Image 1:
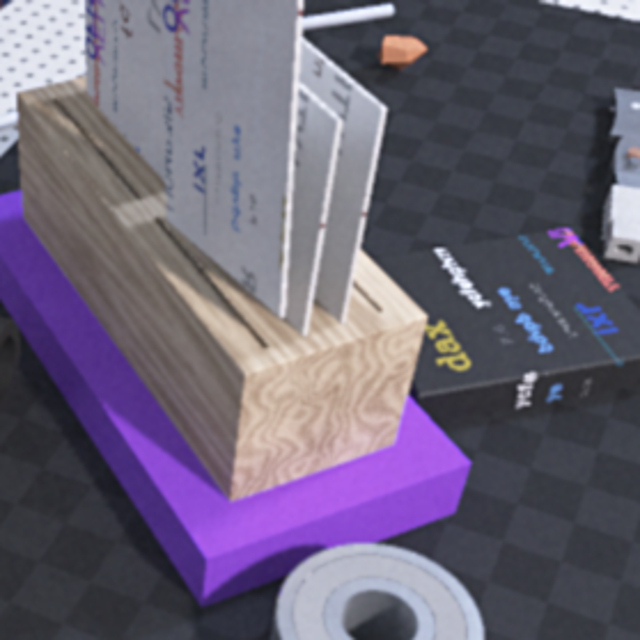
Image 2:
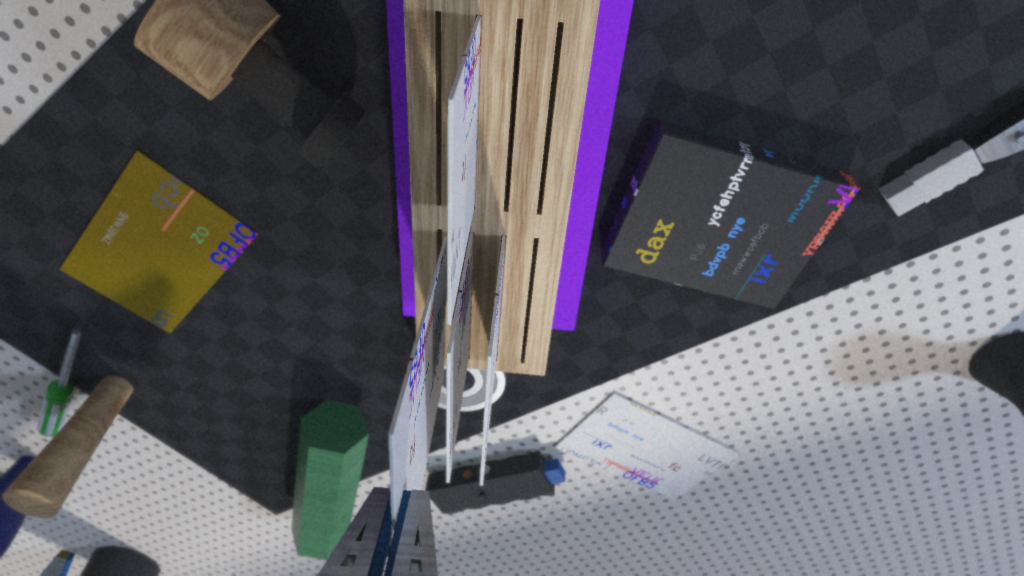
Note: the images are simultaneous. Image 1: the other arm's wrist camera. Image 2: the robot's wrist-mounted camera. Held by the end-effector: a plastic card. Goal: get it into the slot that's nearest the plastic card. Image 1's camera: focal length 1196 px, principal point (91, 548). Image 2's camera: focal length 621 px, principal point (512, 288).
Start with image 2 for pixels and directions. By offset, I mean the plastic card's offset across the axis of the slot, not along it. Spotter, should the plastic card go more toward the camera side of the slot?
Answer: Yes
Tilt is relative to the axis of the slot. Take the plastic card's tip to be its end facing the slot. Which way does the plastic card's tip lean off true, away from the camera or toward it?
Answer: Away
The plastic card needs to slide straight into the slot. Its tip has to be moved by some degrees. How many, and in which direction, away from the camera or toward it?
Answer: 9 degrees, toward the camera.
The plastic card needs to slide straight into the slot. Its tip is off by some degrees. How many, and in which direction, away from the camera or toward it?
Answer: 9 degrees, away from the camera.
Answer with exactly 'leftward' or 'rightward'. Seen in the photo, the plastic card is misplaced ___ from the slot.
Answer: rightward
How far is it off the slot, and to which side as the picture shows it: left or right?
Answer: 2.4 mm to the right
